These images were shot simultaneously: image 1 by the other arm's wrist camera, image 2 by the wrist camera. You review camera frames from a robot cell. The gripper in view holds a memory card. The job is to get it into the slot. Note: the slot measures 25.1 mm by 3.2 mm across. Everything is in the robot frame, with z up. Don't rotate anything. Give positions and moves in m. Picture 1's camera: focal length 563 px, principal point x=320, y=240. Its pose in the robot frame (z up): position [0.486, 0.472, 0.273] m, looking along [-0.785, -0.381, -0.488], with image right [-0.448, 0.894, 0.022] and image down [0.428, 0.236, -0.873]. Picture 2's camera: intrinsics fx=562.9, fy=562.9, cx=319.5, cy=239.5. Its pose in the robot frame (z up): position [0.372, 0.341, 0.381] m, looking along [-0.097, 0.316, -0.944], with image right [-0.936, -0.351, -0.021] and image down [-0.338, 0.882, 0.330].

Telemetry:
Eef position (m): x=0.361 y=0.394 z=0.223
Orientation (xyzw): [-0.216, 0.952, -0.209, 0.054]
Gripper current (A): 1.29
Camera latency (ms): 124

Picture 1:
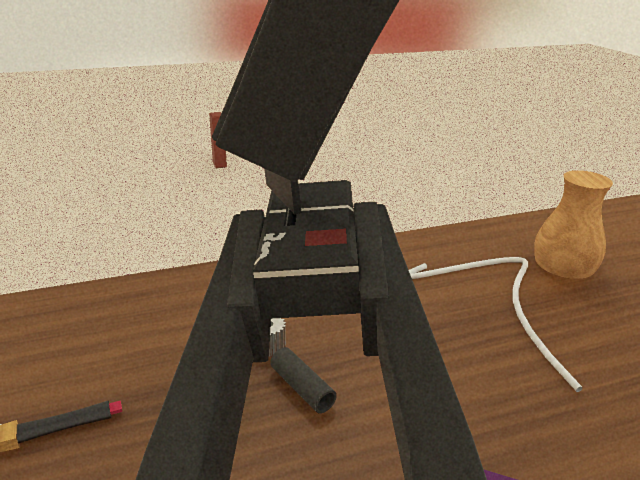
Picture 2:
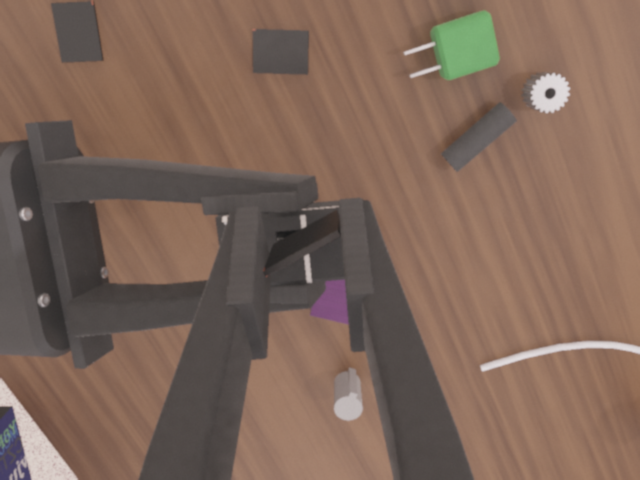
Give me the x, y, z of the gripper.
x=0.361 y=0.394 z=0.223
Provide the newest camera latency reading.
124 ms
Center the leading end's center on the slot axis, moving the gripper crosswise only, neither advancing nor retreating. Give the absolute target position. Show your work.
Now at x=0.361 y=0.394 z=0.223
Move by x=-0.003 y=0.001 z=0.000
x: 0.361 - 0.003 = 0.358
y: 0.394 + 0.001 = 0.395
z: 0.223 + 0.000 = 0.223
So: x=0.358 y=0.395 z=0.223
